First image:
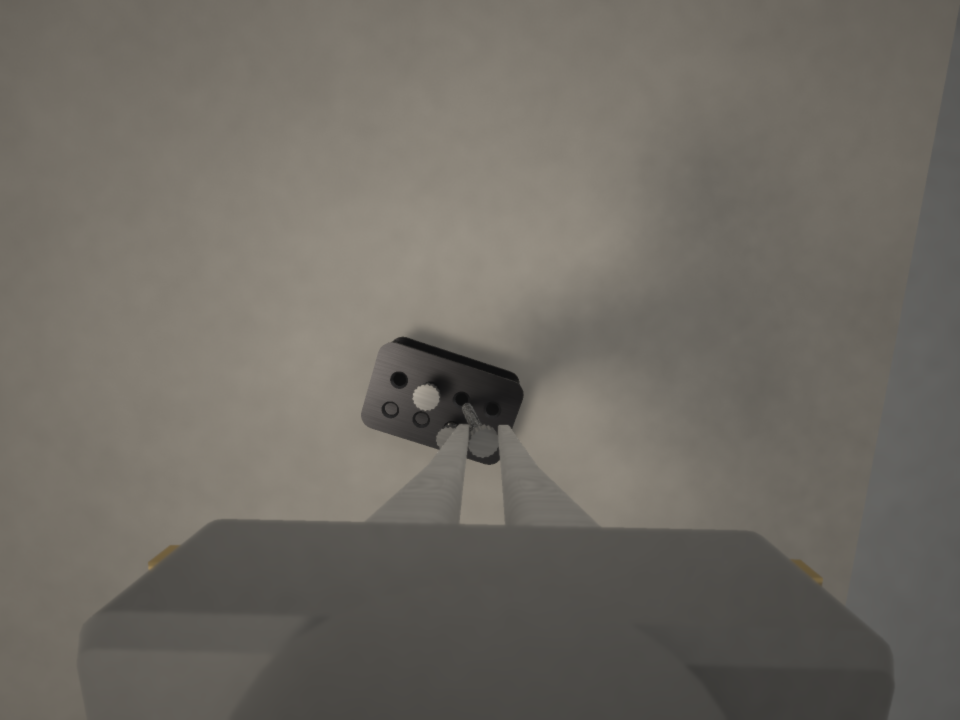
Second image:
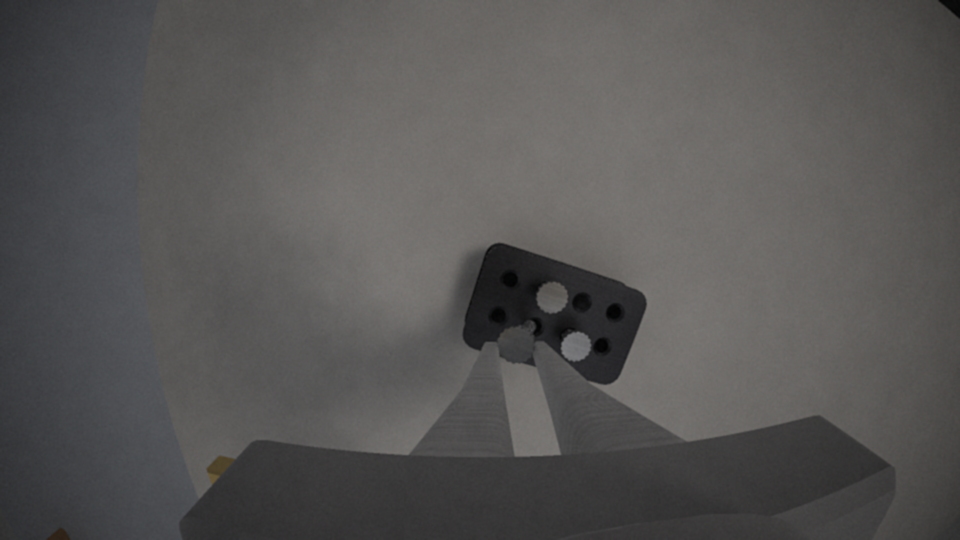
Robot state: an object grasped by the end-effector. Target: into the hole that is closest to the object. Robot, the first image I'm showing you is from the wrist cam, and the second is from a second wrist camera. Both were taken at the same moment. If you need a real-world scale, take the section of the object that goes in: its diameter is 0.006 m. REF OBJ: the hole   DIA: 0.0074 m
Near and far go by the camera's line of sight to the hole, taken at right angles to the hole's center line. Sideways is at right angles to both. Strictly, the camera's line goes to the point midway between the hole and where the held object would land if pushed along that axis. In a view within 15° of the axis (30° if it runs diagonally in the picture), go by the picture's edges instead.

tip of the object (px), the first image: [466, 407]
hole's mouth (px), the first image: [461, 400]
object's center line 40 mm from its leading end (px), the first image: [483, 442]
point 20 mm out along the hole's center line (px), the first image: [459, 411]
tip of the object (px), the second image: [529, 326]
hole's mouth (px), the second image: [534, 327]
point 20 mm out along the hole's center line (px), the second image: [540, 339]
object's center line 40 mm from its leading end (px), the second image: [516, 344]
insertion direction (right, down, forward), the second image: [0.00, -0.13, 0.99]
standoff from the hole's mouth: 6.8 mm
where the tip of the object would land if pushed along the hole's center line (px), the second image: [527, 322]
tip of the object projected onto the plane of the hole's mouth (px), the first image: [467, 404]
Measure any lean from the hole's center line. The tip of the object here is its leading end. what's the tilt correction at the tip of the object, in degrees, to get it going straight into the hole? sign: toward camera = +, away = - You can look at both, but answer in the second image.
+10°
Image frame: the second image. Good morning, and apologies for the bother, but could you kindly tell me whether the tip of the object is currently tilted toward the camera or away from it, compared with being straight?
Away
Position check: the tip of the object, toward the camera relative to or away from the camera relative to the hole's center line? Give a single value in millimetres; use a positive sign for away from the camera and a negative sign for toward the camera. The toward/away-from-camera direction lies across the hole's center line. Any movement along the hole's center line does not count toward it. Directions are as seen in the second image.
-3.6
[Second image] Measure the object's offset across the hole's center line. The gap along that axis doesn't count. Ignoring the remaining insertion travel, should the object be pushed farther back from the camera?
Yes.
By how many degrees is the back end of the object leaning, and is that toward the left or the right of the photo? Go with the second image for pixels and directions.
11°, toward the left.
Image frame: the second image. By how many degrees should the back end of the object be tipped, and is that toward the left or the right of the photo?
11°, toward the right.
